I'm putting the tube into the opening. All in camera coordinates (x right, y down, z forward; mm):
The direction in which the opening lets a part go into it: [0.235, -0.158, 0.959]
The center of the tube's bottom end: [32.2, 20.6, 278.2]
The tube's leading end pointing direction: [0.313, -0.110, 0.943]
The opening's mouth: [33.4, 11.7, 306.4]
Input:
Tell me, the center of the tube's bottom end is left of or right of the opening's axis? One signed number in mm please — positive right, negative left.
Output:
6

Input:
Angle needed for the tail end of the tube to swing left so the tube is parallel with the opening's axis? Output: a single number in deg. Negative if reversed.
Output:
-5

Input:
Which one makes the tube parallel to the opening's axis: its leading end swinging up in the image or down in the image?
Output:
up

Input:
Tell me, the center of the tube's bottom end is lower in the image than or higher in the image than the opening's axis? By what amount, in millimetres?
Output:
lower, 4 mm
